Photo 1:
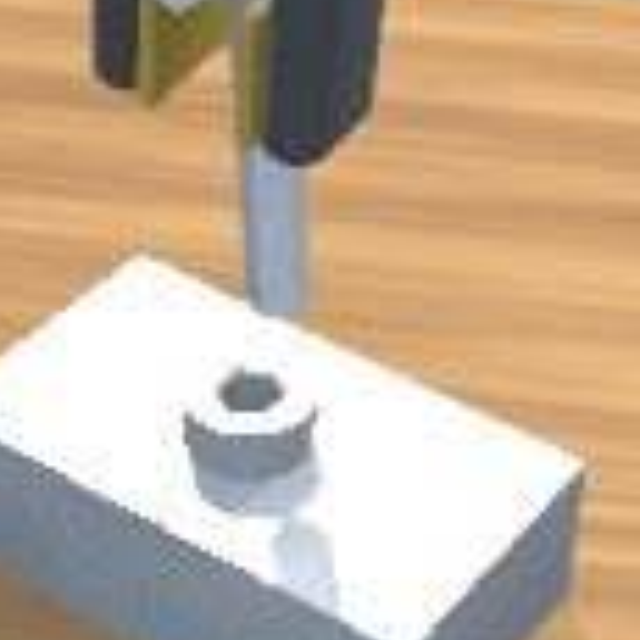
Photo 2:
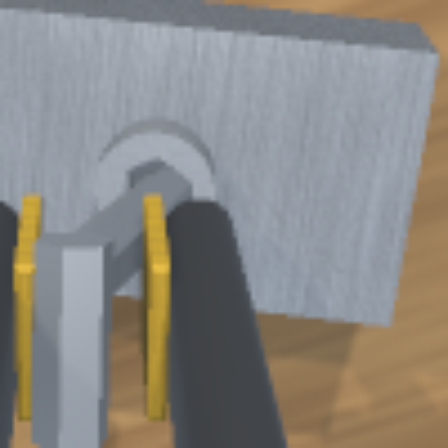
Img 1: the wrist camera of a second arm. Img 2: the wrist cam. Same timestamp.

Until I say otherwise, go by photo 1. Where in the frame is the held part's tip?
(279, 307)

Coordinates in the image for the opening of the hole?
(249, 390)

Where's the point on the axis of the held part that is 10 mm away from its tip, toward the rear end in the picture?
(274, 225)

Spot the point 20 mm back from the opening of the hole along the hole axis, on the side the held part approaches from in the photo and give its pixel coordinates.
(251, 247)

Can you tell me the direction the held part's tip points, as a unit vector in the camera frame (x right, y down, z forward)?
[0.03, 0.89, 0.46]

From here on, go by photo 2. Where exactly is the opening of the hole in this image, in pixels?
(154, 190)

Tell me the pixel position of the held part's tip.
(167, 195)

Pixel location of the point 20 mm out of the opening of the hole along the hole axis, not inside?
(144, 243)

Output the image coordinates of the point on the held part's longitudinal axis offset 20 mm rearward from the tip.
(129, 229)

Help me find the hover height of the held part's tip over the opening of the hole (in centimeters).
1.1 cm

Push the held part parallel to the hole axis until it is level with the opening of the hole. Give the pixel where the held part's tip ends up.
(170, 170)

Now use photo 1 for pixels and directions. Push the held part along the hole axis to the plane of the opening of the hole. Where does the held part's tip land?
(278, 383)

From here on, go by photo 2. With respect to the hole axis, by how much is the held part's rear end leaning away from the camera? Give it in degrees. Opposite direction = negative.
-5.8

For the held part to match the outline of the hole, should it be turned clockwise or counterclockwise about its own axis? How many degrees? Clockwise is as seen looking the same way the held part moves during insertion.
Clockwise, 4.7°

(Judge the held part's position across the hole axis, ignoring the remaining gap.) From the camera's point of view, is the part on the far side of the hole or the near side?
The near side

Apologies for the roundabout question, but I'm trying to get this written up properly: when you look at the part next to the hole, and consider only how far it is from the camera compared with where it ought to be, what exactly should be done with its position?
Move it farther from the camera

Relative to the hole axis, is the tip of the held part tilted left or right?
Right

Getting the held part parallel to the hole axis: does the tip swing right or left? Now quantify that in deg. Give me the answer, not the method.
Left, 9.7°

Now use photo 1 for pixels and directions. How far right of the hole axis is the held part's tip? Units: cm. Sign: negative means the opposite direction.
0.3

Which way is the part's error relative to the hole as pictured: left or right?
Right
